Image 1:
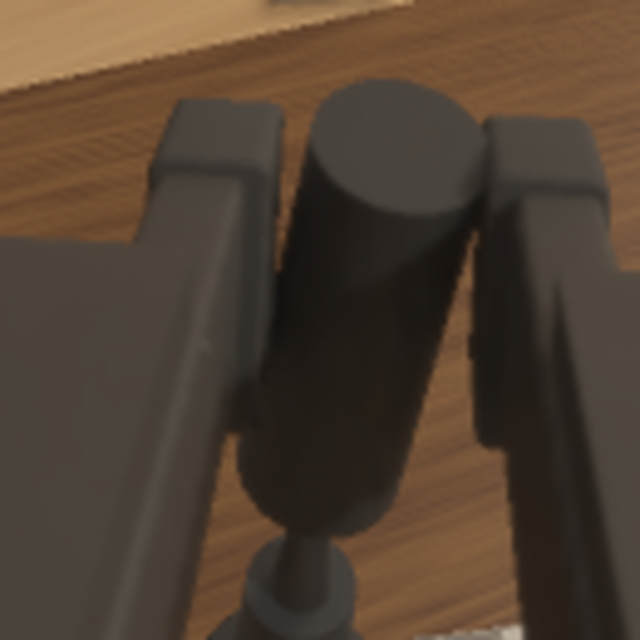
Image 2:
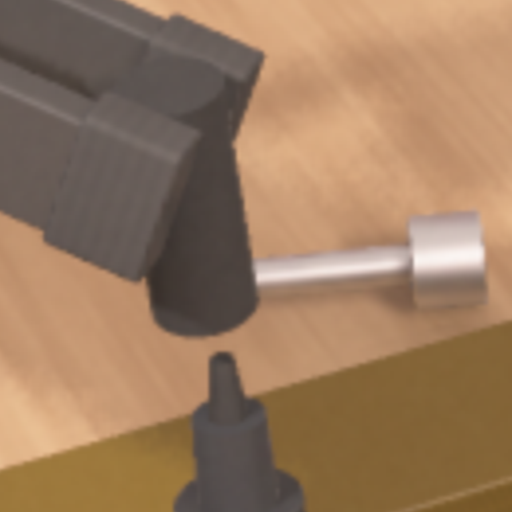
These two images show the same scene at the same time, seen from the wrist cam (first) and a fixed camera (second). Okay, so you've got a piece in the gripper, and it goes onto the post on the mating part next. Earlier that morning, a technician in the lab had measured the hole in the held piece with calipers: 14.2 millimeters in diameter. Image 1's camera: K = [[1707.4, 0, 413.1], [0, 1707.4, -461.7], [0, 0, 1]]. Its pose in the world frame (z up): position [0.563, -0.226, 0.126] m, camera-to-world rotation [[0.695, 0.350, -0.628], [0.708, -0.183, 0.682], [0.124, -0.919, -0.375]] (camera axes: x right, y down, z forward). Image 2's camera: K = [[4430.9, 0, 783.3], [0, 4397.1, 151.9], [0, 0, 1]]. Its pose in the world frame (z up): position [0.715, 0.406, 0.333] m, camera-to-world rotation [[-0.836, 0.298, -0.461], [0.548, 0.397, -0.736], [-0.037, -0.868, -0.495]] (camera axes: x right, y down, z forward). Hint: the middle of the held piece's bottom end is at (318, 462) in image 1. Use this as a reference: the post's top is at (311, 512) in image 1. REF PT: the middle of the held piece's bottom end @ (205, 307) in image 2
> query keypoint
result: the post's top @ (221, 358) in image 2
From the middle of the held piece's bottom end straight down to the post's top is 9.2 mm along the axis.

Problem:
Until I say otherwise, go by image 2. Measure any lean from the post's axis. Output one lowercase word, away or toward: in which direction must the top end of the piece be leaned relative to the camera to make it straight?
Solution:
away
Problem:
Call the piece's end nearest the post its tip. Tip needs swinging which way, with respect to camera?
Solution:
Toward the camera.
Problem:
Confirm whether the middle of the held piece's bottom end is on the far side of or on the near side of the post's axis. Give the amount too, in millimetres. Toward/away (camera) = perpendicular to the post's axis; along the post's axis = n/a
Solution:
Far side, 0.7 mm
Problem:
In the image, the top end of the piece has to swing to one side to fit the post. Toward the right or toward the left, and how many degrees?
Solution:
Toward the right, 2°
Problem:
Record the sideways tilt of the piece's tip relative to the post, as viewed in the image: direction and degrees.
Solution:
Right, 2°
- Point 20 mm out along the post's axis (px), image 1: (332, 367)
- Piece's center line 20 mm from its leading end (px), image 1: (357, 314)
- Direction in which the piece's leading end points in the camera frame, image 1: [-0.20, 0.90, 0.38]
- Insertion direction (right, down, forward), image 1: [-0.12, 0.92, 0.38]
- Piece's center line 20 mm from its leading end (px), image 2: (187, 201)
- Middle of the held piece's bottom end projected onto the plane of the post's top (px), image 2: (211, 357)
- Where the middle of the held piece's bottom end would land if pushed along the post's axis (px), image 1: (309, 528)
